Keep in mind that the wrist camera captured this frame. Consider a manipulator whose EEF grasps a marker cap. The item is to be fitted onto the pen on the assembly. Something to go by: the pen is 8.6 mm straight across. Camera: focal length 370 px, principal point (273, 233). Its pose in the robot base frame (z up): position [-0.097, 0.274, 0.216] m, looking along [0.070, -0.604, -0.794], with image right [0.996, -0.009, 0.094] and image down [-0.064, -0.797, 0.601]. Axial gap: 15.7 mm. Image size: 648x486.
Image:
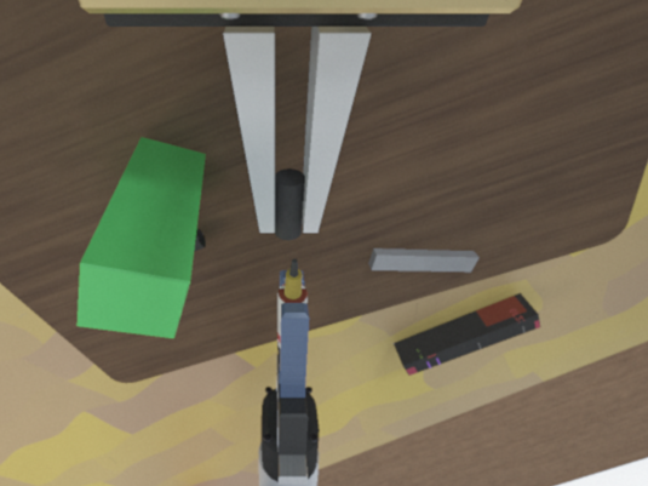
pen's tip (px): (294, 260)
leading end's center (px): (287, 231)
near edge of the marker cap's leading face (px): (287, 240)
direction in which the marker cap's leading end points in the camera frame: [0.00, 0.74, 0.68]
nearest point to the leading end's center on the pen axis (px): (296, 235)
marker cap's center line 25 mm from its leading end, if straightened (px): (289, 184)
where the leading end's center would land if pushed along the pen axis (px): (286, 256)
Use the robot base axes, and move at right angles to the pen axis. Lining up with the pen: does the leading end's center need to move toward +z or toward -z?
+z
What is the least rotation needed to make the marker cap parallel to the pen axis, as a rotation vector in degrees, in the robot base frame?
[0, 0, 0]
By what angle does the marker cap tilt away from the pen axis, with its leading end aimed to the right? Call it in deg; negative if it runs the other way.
0
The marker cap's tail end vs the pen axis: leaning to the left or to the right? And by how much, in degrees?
0°
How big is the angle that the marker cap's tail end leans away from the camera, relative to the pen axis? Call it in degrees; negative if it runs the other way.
0
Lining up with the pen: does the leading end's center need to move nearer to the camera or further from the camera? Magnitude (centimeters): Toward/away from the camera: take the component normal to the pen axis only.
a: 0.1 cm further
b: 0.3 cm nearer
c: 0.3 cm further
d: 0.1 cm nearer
b
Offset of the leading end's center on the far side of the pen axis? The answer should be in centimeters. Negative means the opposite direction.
+0.3
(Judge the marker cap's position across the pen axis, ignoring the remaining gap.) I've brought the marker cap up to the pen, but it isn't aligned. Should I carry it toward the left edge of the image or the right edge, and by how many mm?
The right edge, 4 mm
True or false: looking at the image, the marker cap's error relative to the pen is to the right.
False
